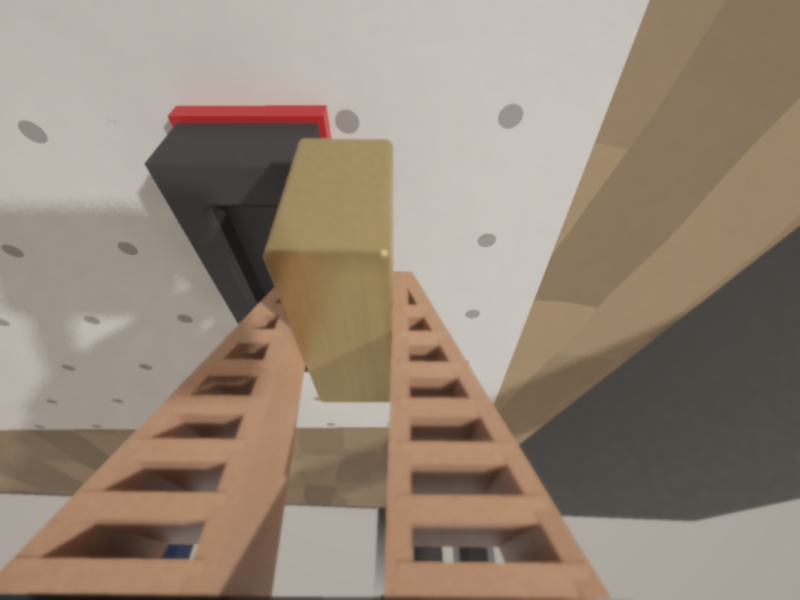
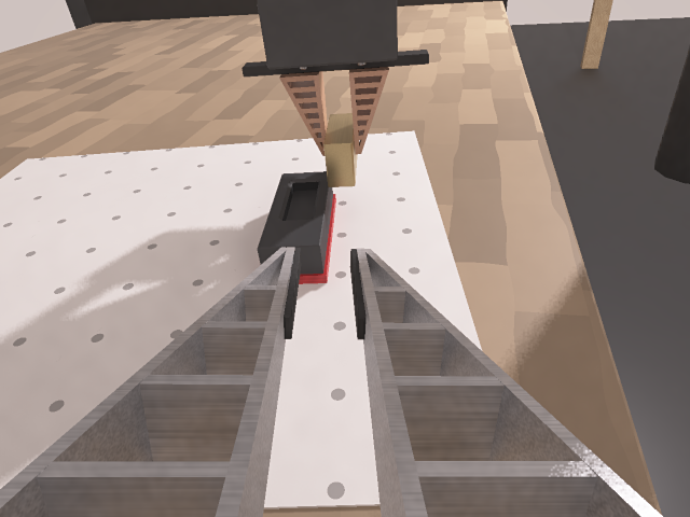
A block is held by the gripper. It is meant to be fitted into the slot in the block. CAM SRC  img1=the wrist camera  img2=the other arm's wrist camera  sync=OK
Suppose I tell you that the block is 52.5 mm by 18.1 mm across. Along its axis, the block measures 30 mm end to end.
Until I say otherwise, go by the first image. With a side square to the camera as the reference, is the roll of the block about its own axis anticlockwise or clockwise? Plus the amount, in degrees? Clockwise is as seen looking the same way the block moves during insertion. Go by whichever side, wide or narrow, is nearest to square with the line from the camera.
9 degrees anticlockwise
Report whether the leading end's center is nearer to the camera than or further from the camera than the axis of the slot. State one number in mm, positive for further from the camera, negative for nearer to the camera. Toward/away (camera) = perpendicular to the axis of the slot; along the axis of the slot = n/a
-31.9
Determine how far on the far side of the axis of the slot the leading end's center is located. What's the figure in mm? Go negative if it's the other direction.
-31.9
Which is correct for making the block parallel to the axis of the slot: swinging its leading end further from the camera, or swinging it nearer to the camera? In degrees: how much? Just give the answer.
1 degree further
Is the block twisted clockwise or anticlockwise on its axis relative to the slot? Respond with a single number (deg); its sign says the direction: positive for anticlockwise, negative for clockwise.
-1
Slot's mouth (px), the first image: (274, 282)
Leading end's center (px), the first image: (356, 241)
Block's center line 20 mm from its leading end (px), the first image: (349, 307)
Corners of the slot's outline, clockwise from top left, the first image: (207, 211), (283, 211), (319, 331), (267, 331)
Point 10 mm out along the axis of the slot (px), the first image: (266, 308)
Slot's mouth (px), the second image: (301, 197)
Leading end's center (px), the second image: (343, 169)
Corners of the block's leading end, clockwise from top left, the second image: (333, 153), (357, 152), (355, 186), (327, 187)
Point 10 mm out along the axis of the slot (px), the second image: (299, 184)
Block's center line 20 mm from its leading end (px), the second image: (341, 142)
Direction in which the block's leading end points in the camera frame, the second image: [0.08, 0.80, 0.59]
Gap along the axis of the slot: 8.0 mm
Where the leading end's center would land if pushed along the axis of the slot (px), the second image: (344, 179)
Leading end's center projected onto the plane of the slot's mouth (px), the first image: (359, 220)
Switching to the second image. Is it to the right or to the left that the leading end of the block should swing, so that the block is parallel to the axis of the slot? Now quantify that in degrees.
0 degrees
